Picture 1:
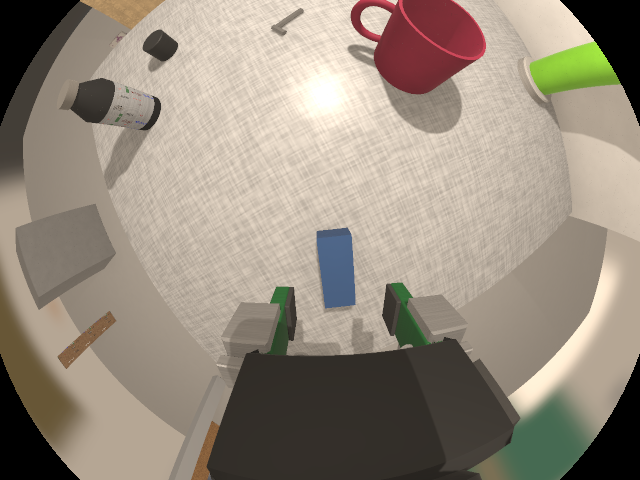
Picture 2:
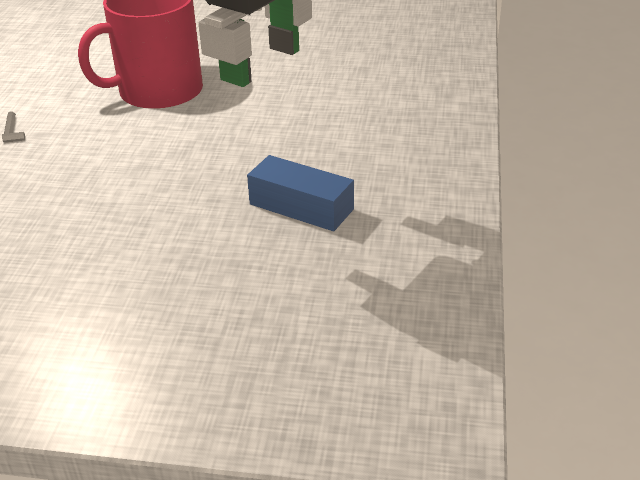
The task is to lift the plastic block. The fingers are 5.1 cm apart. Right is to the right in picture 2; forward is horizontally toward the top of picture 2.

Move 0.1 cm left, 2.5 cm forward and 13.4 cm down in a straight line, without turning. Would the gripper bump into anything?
Yes
